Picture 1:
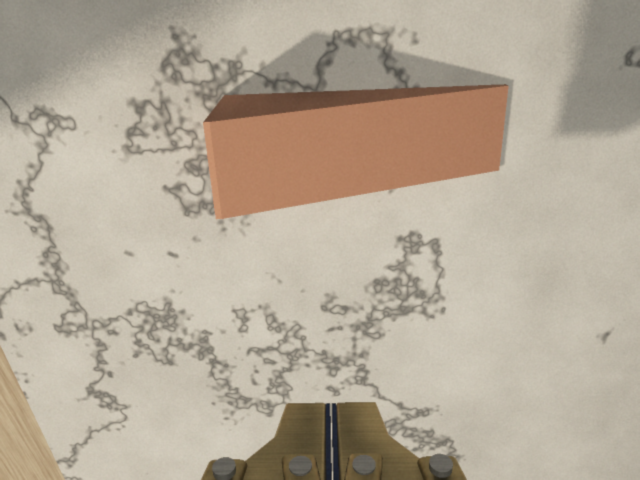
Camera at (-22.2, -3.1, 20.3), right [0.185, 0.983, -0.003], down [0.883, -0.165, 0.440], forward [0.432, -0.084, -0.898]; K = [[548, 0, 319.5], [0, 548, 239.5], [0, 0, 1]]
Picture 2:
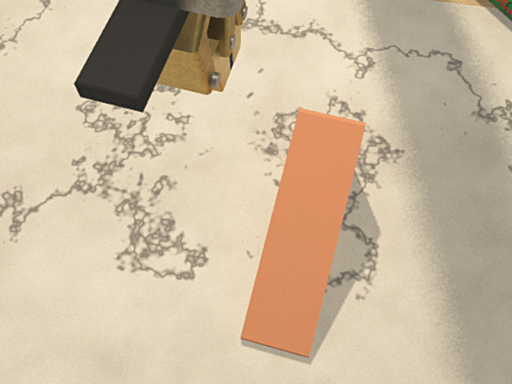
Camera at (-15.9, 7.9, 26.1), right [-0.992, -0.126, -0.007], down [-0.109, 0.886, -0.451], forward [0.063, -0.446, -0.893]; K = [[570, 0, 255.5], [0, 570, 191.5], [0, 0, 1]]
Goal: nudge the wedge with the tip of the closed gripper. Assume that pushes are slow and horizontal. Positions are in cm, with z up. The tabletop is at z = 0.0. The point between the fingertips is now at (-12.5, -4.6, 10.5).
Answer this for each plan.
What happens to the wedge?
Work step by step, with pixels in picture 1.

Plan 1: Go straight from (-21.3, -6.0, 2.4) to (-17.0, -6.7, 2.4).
Center of mass: (325, 144)
Path: (230, 23) to (244, 160)
Looking along the push, its line passes 2.8 cm right of the center of mass.
Pushing on the right turns it counterclockwise.
Answer: It slides, and turns counterclockwise by about 25° (seen from above).
